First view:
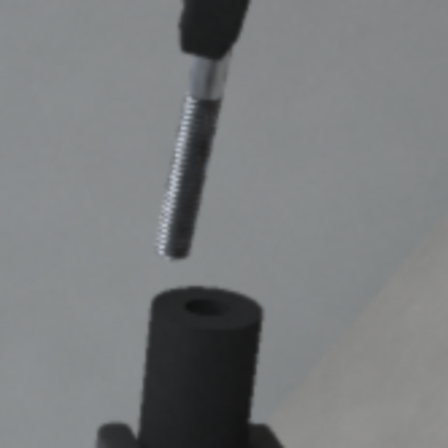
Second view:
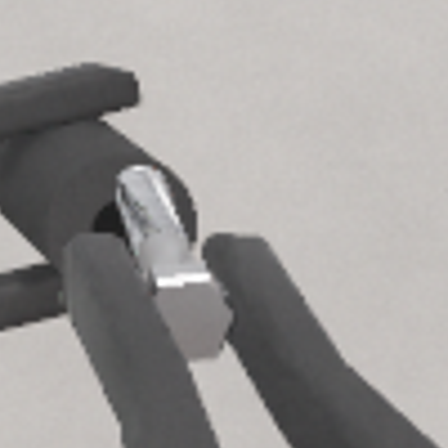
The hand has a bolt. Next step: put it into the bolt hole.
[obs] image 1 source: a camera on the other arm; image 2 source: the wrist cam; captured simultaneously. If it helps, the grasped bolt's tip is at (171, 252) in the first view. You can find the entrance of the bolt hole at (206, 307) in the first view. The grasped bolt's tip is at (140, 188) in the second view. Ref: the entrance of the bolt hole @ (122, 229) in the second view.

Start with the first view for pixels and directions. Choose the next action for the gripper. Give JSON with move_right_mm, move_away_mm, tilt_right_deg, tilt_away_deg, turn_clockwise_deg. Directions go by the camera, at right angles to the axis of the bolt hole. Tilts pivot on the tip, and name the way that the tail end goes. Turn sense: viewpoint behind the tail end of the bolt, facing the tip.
{"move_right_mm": 3.3, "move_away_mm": 0.1, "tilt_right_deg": -5, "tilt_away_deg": 7, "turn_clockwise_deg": 0}
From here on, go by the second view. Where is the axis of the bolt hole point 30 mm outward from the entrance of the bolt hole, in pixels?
(243, 335)
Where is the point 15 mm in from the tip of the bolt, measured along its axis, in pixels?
(165, 258)
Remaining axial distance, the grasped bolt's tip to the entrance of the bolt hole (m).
0.0047 m
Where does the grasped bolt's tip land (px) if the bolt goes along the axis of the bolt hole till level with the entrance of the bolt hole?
(124, 175)
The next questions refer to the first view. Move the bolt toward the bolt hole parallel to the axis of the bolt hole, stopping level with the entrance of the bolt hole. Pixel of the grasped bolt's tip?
(166, 304)
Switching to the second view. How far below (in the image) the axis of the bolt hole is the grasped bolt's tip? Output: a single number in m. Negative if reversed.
-0.0033
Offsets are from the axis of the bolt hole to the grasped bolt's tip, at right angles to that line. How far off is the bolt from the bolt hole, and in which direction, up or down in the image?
3.3 mm up
